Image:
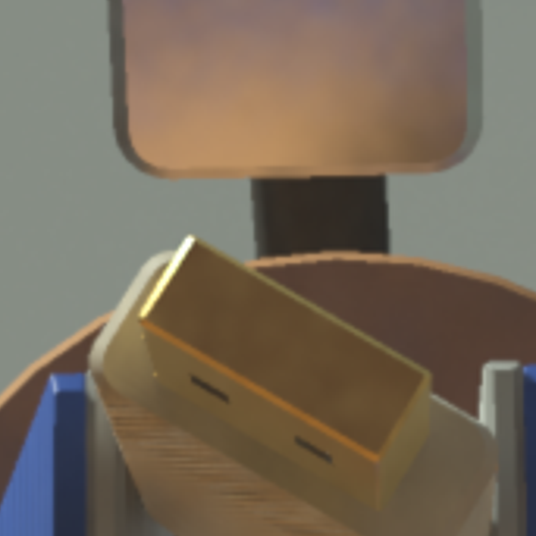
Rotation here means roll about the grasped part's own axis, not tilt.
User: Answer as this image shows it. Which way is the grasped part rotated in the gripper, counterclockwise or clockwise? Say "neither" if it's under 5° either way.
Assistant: clockwise

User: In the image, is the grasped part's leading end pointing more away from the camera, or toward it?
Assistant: toward
